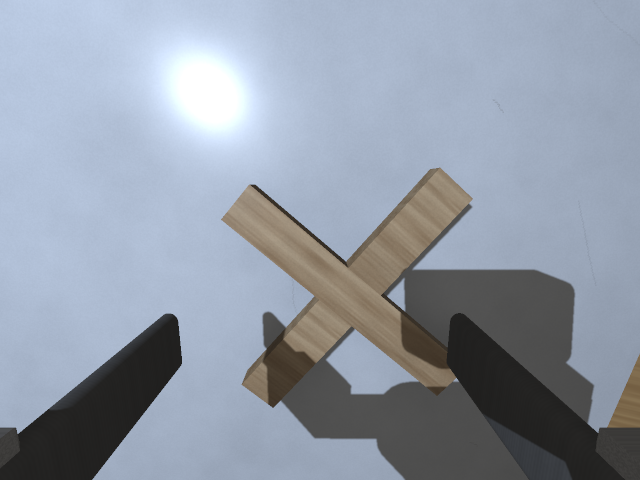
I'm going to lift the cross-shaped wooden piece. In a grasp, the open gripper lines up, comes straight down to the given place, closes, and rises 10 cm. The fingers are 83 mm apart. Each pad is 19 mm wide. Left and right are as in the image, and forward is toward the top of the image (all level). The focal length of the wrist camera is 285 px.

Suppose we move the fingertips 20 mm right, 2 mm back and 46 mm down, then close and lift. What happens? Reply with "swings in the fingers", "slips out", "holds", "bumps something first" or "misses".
holds

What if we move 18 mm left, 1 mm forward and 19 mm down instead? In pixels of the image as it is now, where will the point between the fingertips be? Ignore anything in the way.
(266, 312)

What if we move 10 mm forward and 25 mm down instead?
(315, 283)
